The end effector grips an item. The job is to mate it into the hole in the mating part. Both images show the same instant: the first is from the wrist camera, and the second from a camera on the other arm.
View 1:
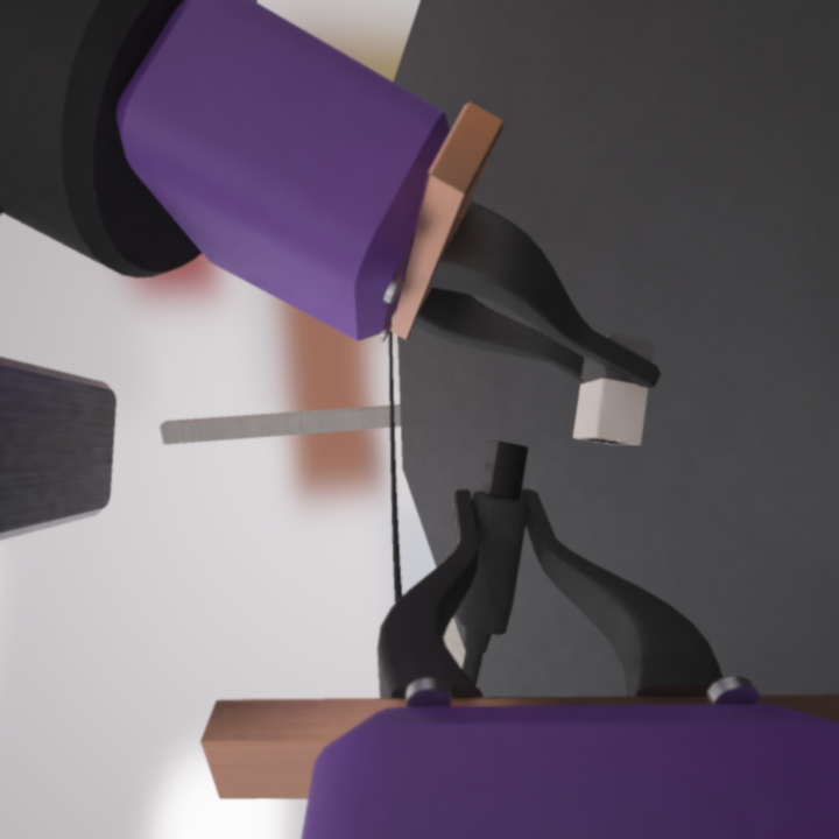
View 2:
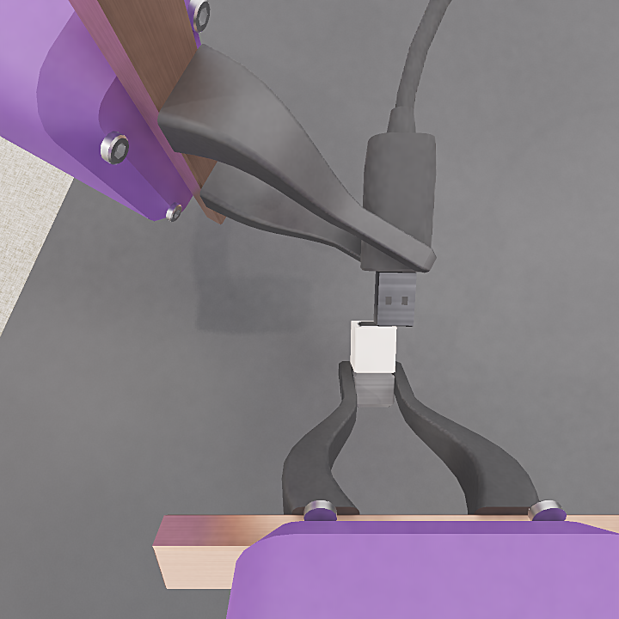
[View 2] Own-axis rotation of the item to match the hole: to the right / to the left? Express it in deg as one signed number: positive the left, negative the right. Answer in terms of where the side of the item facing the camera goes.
0
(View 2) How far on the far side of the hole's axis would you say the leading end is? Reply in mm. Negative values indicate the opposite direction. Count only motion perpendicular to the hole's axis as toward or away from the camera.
-21.8
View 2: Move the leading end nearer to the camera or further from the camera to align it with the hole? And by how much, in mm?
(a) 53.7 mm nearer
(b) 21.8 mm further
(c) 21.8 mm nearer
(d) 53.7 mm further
b
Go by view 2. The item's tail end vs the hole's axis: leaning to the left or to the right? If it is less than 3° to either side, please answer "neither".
neither
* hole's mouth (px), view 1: (605, 441)
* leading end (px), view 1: (509, 443)
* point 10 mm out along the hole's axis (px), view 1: (599, 484)
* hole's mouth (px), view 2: (372, 323)
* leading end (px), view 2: (391, 323)
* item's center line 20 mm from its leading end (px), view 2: (395, 234)
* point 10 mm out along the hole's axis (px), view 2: (373, 290)
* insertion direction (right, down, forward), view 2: [0.00, 0.99, 0.14]
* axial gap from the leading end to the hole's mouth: 4.2 mm
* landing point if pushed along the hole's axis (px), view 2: (390, 341)
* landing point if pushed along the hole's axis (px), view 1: (512, 424)
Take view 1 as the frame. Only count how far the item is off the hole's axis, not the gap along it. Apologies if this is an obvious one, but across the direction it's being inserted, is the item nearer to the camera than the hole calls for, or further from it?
nearer
